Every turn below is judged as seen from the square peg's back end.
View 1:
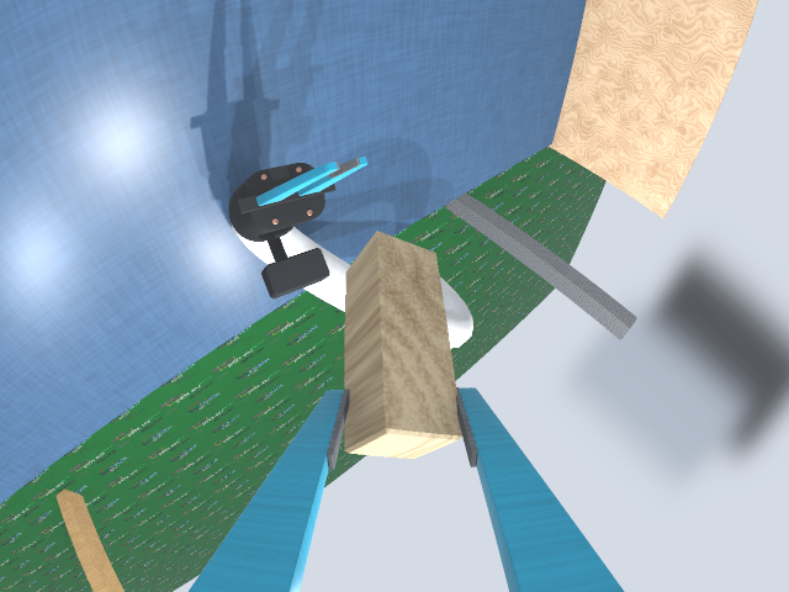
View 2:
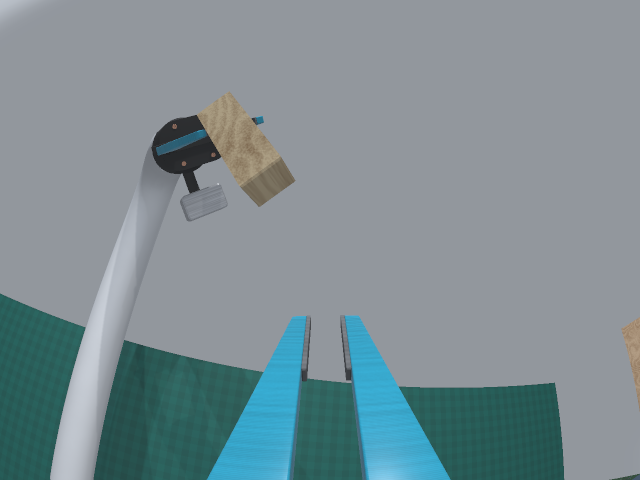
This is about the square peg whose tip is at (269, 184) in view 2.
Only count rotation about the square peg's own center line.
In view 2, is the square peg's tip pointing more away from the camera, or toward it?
toward
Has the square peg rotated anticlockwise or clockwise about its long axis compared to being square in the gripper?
clockwise
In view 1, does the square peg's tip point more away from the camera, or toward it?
away
